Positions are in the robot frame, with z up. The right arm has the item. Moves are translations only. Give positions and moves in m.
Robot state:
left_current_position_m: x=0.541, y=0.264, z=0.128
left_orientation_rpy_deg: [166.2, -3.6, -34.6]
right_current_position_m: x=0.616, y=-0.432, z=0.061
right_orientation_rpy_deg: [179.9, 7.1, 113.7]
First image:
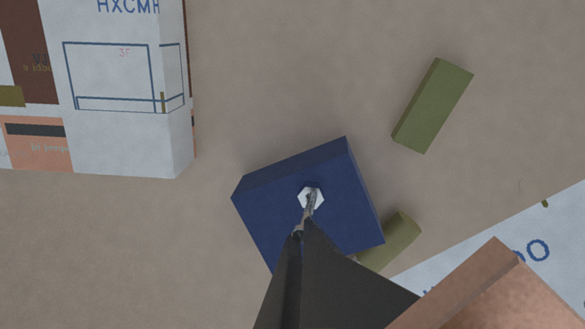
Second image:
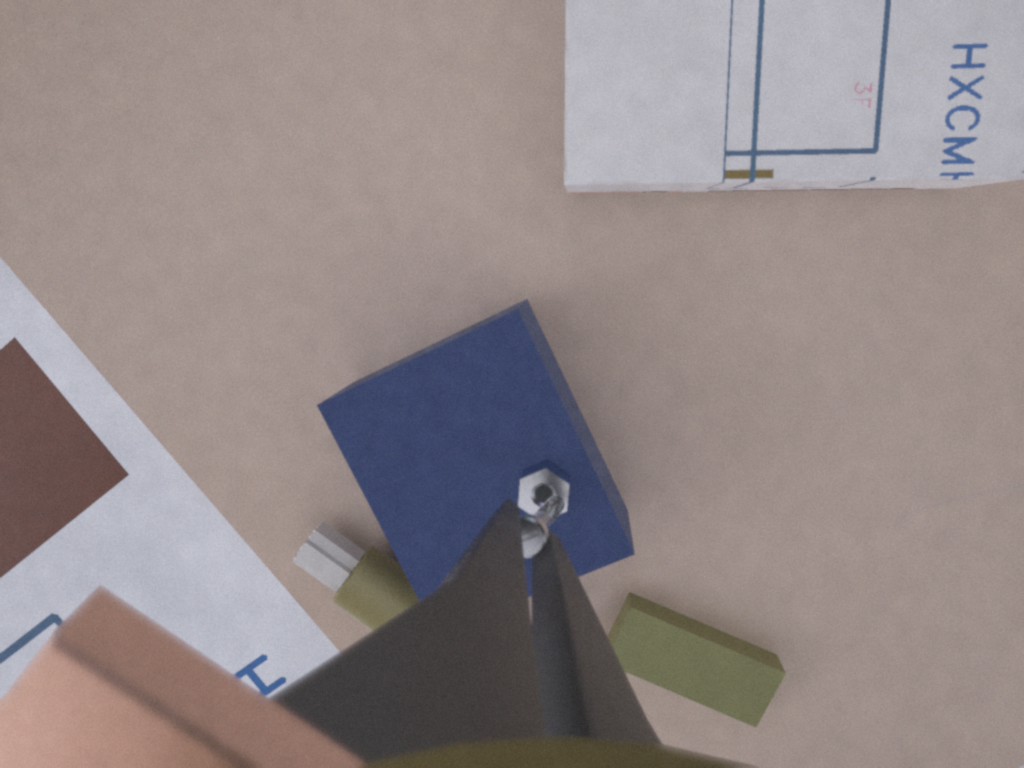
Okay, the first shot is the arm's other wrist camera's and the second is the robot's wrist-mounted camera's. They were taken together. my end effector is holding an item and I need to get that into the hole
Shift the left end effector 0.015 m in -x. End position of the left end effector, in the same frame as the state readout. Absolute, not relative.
x=0.526, y=0.264, z=0.128
